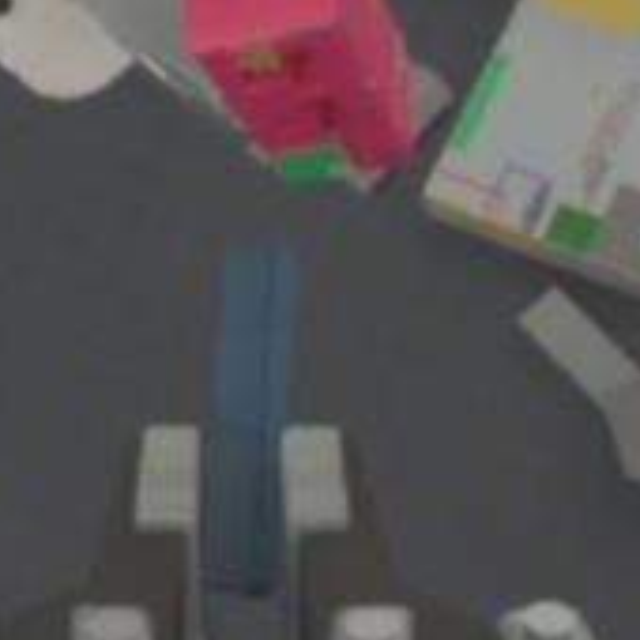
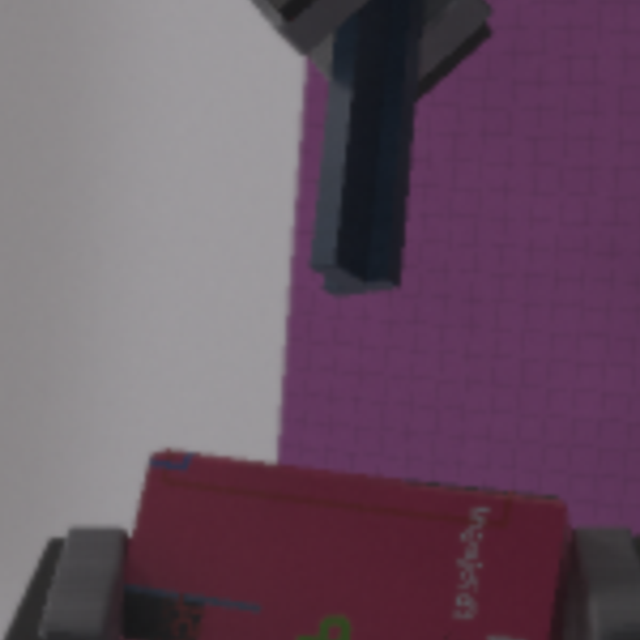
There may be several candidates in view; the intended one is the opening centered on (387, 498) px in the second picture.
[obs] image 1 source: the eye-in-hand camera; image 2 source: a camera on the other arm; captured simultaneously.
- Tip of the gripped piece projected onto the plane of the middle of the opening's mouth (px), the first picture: [256, 100]
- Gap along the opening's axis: 20.1 mm
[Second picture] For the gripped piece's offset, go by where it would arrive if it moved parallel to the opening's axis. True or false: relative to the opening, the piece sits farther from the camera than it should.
False
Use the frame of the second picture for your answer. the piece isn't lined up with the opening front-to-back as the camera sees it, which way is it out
forward, toward the camera
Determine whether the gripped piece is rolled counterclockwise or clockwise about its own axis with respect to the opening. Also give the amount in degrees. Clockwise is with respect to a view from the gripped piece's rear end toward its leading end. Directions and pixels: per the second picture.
25° clockwise
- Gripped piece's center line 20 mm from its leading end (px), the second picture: [363, 97]
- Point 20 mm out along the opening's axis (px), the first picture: [313, 270]
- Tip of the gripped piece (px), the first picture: [258, 255]
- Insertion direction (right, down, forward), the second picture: [-0.18, 0.86, -0.47]
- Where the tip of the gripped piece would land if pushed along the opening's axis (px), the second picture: [307, 476]
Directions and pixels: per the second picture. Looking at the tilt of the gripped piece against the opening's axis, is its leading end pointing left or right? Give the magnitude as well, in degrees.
5° right
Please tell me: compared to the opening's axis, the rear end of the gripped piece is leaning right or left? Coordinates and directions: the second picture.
Left
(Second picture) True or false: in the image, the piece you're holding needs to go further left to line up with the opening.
False
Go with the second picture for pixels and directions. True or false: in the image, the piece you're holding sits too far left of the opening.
True
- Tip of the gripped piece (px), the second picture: [345, 280]
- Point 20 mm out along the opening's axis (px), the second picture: [420, 306]
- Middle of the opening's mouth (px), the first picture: [308, 120]
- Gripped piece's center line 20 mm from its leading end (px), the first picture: [246, 419]
